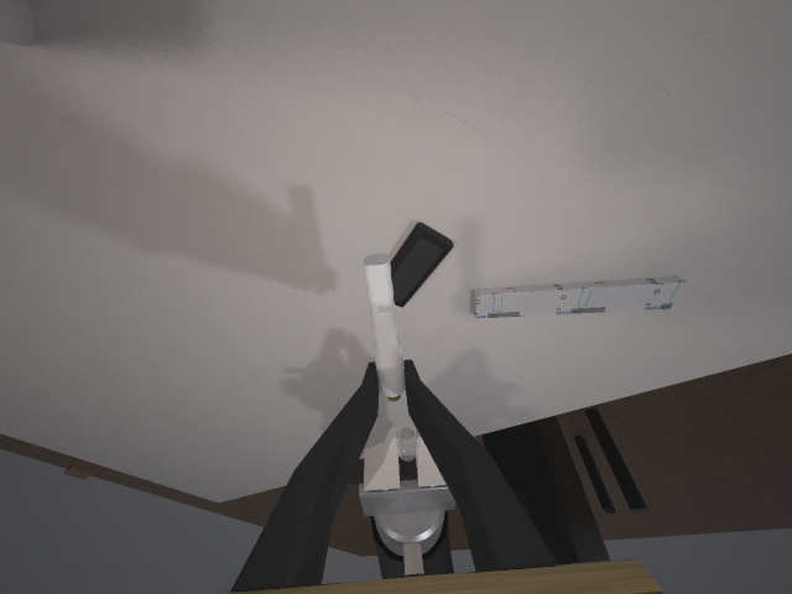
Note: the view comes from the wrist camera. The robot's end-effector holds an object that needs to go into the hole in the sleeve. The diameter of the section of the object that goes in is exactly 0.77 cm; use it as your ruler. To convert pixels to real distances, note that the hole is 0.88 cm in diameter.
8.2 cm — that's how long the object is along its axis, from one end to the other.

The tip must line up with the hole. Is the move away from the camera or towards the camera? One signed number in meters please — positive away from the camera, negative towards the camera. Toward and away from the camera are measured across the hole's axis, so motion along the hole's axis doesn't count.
-0.001
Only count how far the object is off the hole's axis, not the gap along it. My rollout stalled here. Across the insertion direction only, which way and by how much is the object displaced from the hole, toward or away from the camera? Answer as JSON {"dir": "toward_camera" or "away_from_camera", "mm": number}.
{"dir": "away_from_camera", "mm": 1}
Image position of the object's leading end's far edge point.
(394, 390)
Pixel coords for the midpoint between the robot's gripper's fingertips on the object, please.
(391, 376)
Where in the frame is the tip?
(394, 396)
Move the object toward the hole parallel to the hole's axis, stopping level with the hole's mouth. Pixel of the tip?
(396, 431)
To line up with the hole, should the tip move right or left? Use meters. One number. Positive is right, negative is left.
0.007
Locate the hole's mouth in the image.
(407, 433)
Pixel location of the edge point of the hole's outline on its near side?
(407, 440)
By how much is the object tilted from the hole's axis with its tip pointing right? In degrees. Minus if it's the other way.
3
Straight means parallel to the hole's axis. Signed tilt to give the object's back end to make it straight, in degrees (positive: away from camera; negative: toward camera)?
-6°
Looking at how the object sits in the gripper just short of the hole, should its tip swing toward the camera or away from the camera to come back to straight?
Its tip should swing 6° away from the camera.
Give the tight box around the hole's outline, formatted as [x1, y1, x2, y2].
[400, 426, 414, 440]
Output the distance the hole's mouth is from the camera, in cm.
19.9 cm
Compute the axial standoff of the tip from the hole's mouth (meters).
0.037
